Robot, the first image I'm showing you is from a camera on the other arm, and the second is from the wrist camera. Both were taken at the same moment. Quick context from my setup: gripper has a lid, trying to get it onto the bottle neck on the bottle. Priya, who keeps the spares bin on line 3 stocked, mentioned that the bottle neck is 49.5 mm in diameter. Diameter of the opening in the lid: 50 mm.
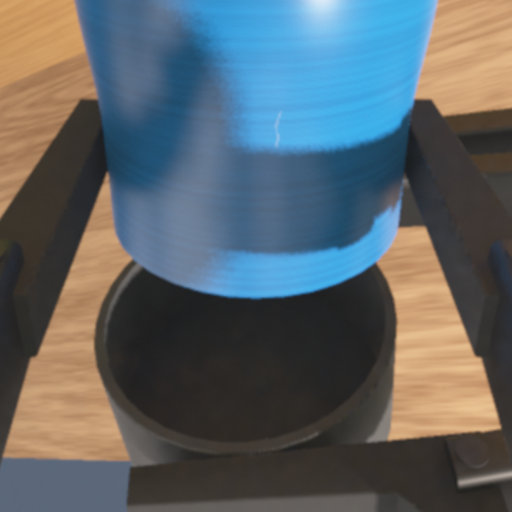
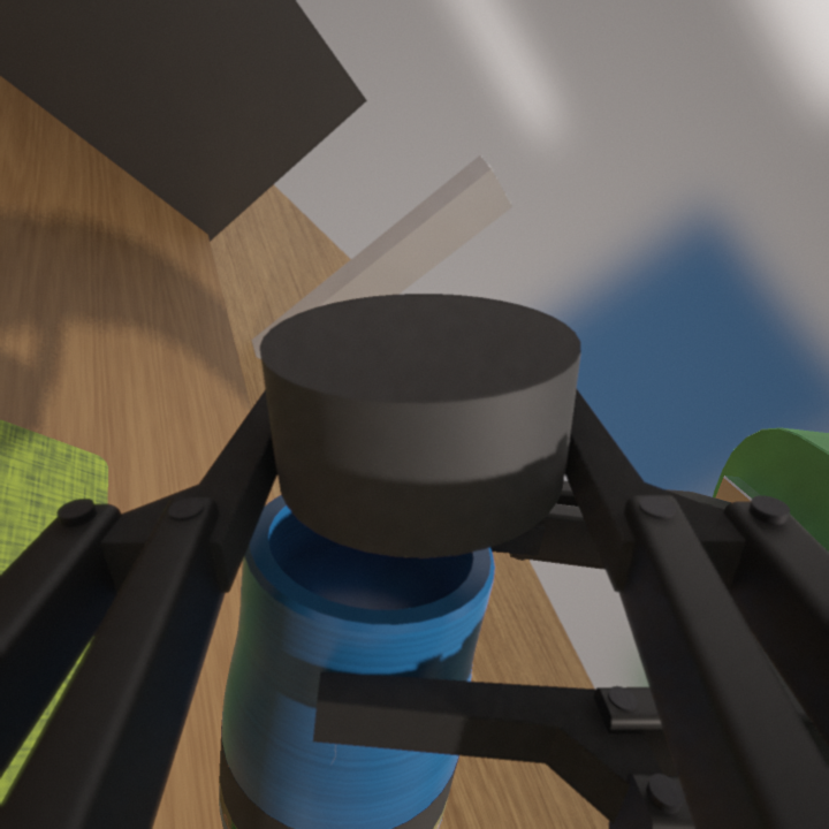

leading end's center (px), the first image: [244, 310]
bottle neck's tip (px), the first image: [256, 211]
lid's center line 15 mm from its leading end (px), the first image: [251, 362]
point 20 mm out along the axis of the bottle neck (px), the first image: [256, 301]
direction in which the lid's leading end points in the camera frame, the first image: [-0.08, -0.80, -0.59]
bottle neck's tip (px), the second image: [373, 537]
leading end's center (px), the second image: [420, 463]
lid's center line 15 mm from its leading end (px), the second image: [420, 393]
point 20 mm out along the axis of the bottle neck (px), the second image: [387, 448]
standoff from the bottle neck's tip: 16.5 mm
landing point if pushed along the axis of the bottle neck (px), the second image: [407, 535]
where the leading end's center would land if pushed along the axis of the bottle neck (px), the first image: [243, 233]
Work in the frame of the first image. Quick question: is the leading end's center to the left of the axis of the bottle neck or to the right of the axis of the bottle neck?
left
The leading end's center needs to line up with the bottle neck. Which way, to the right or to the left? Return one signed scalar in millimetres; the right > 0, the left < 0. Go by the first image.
2.2
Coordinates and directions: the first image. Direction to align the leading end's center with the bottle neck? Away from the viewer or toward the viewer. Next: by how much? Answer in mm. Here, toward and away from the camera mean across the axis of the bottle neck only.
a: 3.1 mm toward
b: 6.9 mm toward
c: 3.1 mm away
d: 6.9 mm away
d
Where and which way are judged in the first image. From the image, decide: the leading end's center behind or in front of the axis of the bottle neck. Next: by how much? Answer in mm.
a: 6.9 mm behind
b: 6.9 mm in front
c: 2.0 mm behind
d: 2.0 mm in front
b
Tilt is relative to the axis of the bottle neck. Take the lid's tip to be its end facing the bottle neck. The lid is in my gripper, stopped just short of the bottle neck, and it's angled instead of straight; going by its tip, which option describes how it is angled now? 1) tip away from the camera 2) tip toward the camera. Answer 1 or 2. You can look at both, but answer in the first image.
2
